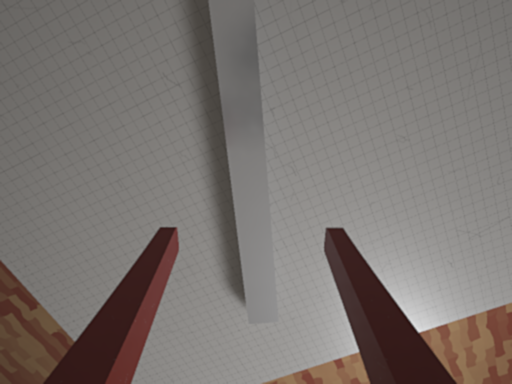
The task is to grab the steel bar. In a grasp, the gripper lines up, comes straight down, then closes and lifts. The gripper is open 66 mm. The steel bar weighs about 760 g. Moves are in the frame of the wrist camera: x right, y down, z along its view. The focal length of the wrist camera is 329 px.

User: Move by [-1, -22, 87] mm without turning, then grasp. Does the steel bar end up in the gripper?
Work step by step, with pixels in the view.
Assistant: Open fingertips: [205, 190] and [298, 190]
Their height above the table: 10 mm
Way in: clear.
The fingers overlap it by 6 mm from their tips.
Width at the pads: 26 mm
Once gripped, the pads press on it about 5° from head-on.
Weight: about 760 g
Center of mass: [250, 188], 0 mm horizontally from the middle of where it's gripped
The pads can hold that.
Answer: Yes

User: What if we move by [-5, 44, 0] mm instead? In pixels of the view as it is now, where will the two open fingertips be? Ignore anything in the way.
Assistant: [167, 336] and [314, 336]

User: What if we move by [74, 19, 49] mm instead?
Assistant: [321, 258] and [430, 258]

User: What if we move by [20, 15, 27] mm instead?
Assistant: [228, 257] and [352, 258]

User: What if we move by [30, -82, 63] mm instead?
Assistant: [248, 96] and [350, 97]

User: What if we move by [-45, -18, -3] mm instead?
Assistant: [75, 197] and [225, 198]

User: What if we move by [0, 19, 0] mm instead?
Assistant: [178, 279] and [324, 279]

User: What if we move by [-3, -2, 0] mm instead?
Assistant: [172, 232] and [318, 232]
